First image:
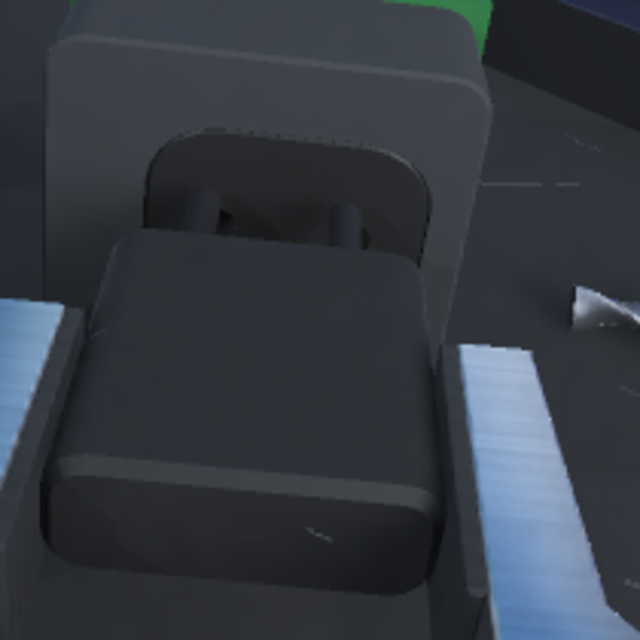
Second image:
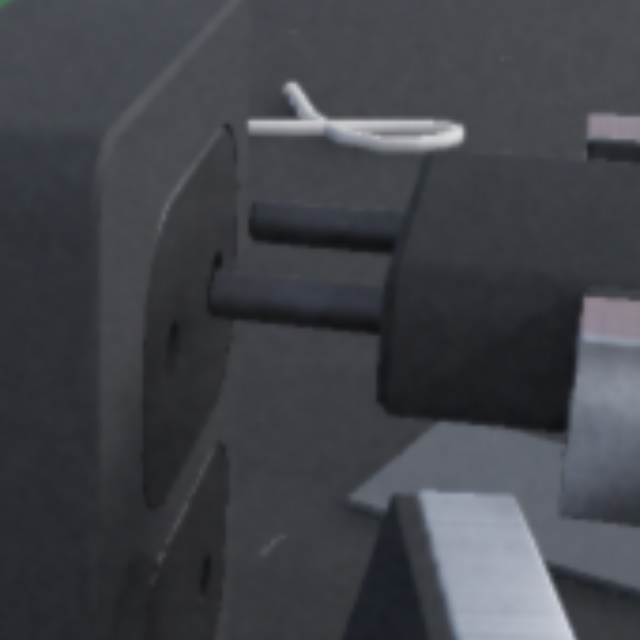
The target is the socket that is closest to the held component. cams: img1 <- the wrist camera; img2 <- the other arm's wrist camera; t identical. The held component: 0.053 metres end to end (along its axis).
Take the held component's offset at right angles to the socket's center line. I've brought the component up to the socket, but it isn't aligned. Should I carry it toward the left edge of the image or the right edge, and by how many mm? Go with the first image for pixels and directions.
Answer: The right edge, 1.6 mm

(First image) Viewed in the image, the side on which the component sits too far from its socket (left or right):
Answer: Left

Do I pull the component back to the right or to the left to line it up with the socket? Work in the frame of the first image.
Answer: right

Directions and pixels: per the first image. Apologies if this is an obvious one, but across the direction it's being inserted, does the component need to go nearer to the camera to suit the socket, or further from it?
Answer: further

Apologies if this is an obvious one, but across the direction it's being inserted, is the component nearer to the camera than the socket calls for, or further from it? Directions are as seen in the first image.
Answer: nearer

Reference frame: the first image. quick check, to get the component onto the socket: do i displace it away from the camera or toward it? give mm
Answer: away from the camera, 7.2 mm
